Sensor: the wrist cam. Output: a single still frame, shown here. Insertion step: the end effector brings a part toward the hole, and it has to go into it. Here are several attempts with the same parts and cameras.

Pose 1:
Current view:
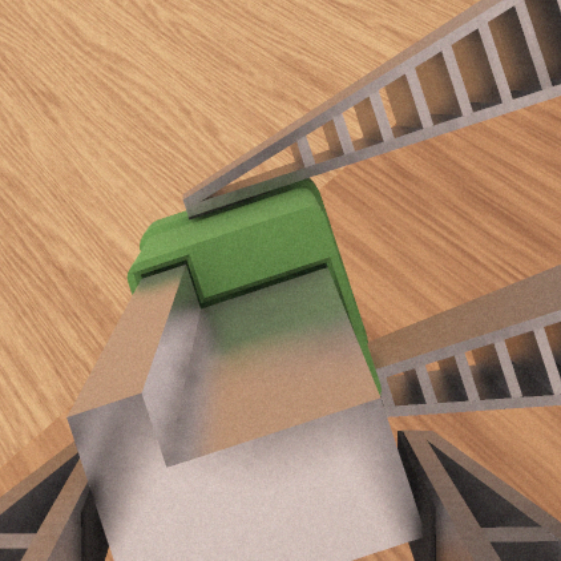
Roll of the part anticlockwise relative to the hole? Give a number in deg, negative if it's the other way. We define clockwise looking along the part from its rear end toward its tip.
0
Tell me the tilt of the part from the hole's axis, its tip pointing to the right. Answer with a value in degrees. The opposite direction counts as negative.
0
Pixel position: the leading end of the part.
x=255, y=336
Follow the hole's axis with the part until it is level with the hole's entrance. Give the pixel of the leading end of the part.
x=255, y=334
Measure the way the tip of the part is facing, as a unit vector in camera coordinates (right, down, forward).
[0.00, -0.01, 1.00]
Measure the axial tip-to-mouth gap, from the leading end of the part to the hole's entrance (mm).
2 mm

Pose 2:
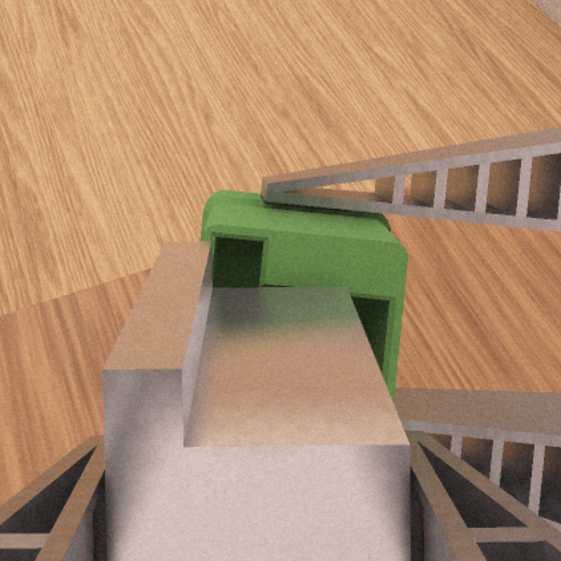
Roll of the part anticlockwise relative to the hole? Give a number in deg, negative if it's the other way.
7
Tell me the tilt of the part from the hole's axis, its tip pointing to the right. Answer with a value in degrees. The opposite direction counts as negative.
0
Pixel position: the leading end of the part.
x=256, y=330
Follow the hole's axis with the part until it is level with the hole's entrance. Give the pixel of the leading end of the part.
x=256, y=326
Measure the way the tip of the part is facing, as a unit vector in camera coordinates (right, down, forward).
[0.01, -0.03, 1.00]
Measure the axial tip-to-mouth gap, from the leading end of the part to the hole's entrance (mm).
2 mm

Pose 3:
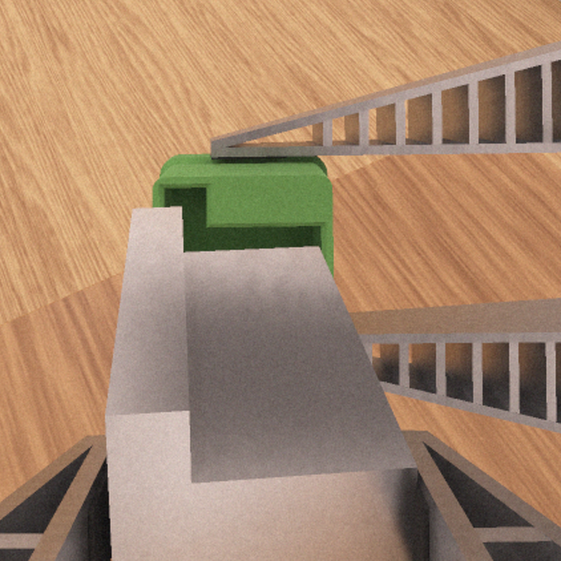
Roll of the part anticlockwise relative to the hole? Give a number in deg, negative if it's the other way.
0
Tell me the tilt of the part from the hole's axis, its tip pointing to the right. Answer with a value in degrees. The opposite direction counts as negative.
-6
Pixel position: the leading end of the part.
x=228, y=291
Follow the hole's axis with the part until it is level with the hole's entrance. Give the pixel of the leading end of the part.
x=231, y=259
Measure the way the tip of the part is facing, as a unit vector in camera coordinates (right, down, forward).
[-0.09, -0.20, 0.97]
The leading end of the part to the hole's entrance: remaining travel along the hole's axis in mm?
Hard to tell from nearly end-on: about 21 to 40 mm. A look from the side would settle it.

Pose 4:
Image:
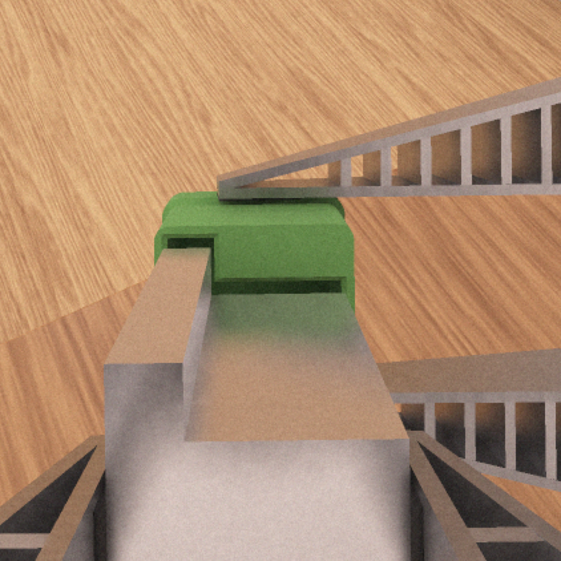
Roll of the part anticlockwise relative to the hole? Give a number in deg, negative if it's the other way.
0
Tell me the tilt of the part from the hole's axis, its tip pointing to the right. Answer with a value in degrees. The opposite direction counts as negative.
0
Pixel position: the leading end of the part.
x=255, y=337
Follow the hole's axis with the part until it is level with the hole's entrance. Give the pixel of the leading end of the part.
x=255, y=325
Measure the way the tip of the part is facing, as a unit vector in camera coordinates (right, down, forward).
[0.00, 0.00, 1.00]
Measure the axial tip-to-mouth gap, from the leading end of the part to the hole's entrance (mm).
7 mm

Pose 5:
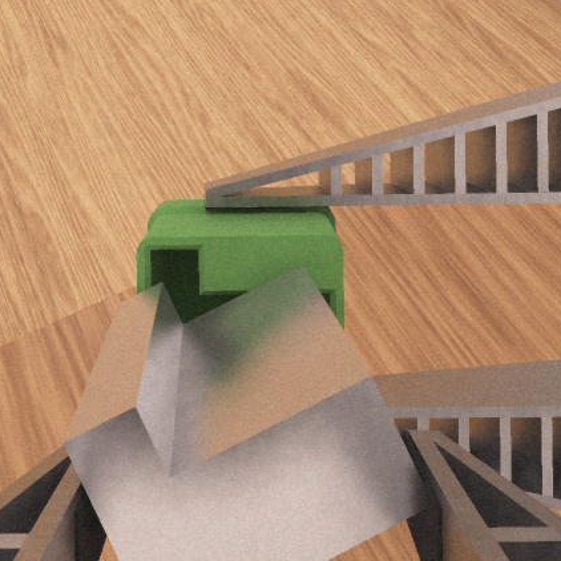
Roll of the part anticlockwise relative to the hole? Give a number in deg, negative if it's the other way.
25
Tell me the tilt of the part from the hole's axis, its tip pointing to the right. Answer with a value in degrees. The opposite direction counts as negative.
-4
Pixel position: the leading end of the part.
x=240, y=343
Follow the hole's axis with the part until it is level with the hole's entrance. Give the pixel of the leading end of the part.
x=240, y=339
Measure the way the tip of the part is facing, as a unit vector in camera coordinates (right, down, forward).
[-0.06, 0.02, 1.00]
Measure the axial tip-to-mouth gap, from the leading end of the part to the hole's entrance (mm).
2 mm

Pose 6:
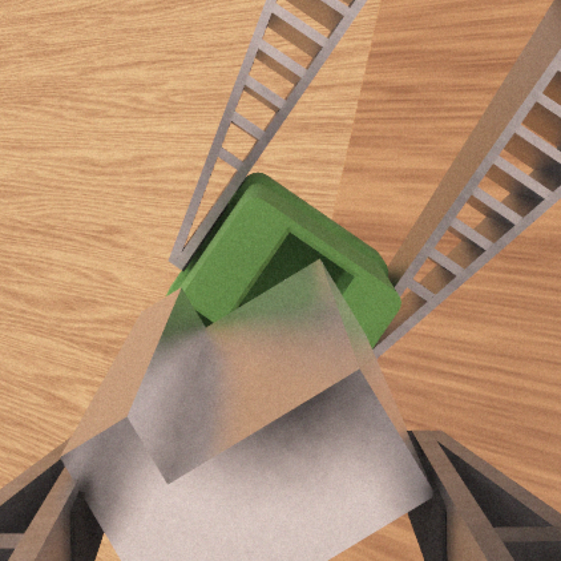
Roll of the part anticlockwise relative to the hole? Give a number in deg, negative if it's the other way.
-24
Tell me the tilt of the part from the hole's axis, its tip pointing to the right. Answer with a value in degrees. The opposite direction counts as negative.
0
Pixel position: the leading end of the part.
x=265, y=342
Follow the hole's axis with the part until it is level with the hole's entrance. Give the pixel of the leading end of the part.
x=265, y=314
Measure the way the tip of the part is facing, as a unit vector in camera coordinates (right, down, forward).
[0.02, 0.02, 1.00]
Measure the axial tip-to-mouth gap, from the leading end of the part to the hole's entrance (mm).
19 mm

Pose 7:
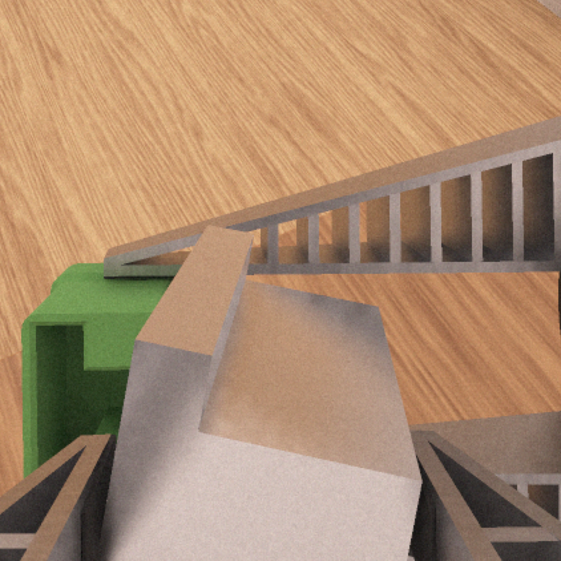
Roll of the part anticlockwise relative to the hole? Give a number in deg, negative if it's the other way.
-11
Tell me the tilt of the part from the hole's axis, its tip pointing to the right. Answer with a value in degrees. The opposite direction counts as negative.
4
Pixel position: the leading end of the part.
x=280, y=330
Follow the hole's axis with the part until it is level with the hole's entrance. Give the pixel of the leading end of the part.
x=279, y=322
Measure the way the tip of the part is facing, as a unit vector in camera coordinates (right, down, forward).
[0.08, -0.03, 1.00]
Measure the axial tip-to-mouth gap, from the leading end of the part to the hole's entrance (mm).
5 mm

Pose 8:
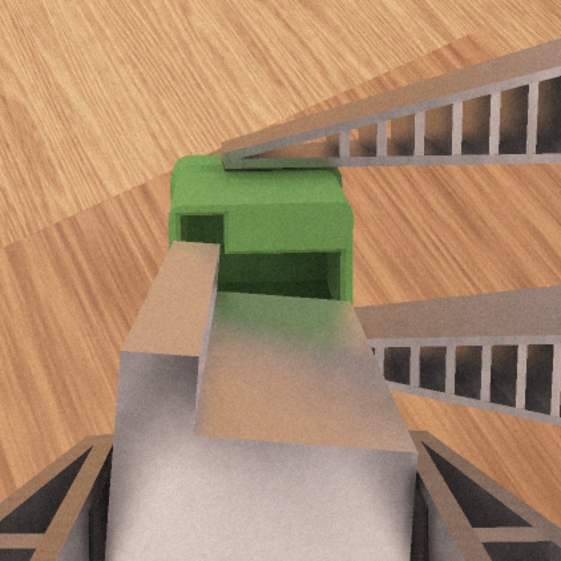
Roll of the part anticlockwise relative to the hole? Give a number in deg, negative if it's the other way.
-5
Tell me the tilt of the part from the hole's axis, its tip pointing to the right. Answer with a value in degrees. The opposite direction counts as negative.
1
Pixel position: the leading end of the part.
x=256, y=337
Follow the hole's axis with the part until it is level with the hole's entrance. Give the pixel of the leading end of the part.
x=253, y=288
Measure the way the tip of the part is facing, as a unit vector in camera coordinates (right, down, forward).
[0.00, 0.00, 1.00]
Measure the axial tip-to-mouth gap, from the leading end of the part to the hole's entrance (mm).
22 mm
